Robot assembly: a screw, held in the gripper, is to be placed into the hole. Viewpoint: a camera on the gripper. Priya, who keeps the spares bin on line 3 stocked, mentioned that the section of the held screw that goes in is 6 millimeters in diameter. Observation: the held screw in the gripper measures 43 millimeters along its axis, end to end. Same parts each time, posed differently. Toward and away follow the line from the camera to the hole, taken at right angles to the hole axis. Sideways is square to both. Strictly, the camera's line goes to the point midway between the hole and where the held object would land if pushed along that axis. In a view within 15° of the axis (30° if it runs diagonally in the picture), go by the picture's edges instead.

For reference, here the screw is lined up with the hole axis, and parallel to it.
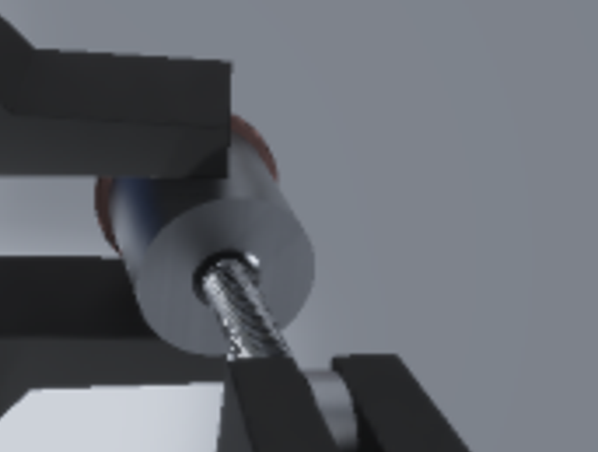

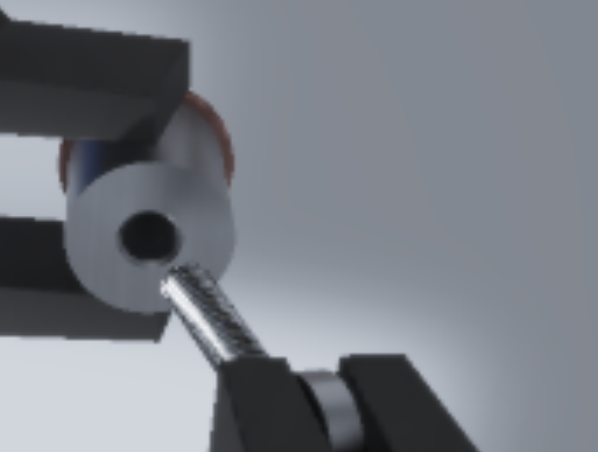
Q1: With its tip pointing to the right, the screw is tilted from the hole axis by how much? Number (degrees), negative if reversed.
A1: -17

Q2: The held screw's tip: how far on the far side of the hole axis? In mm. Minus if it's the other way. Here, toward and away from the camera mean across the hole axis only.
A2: -0.9
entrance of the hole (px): (149, 239)
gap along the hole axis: 13.2 mm

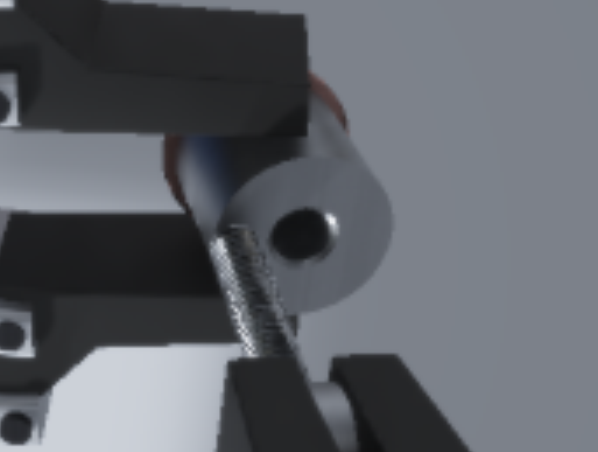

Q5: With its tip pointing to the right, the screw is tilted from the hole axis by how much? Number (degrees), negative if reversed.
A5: 4

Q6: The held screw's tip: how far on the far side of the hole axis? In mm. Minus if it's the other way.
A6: -4.0
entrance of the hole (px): (303, 238)
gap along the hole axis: 0.5 mm

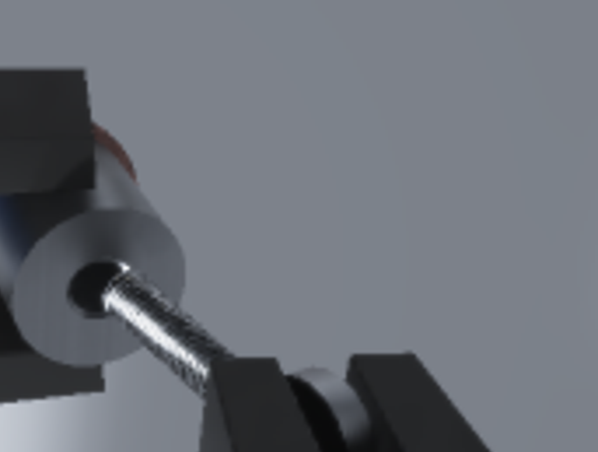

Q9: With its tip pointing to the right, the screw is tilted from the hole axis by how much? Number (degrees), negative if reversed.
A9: -10

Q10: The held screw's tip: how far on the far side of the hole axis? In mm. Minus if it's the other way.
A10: -0.2
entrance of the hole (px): (100, 289)
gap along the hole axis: 3.2 mm
